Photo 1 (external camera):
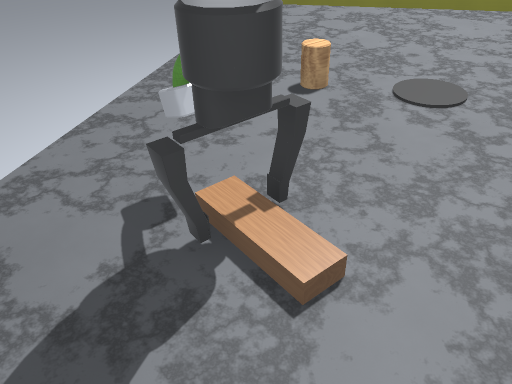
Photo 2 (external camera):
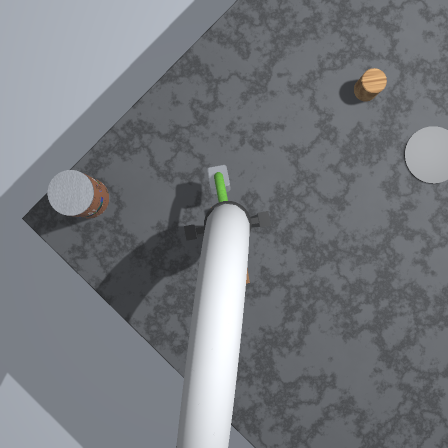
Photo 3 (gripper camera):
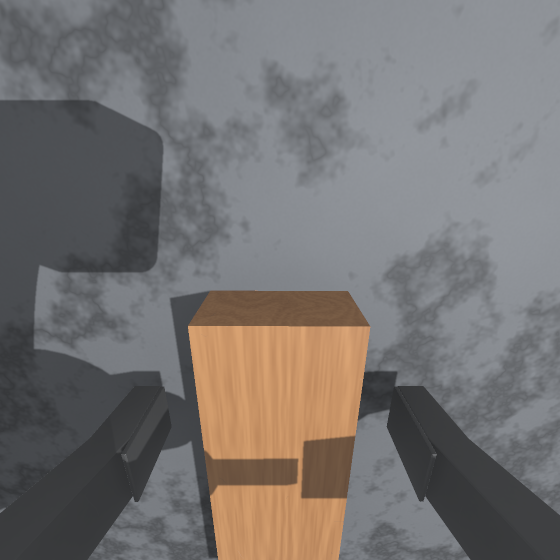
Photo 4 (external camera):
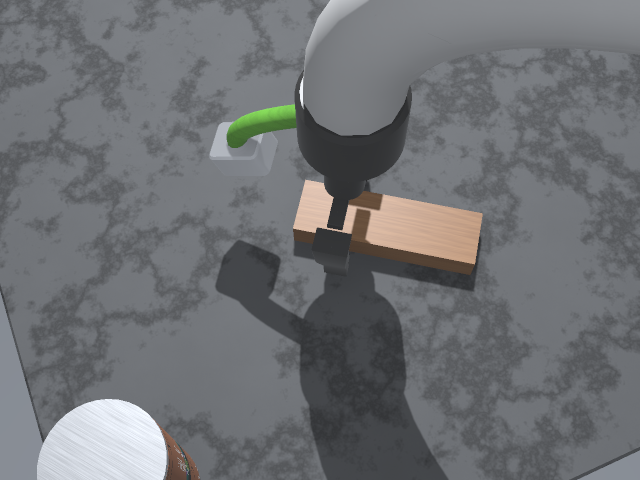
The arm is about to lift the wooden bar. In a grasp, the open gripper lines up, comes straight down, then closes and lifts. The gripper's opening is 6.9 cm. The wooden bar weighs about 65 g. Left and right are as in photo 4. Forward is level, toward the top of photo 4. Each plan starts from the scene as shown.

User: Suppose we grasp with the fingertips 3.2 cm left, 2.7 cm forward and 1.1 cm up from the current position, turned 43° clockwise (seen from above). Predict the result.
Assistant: It slips out as the fingers close.

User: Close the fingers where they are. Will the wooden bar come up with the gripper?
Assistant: Yes

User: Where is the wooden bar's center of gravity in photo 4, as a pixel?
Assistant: (387, 226)
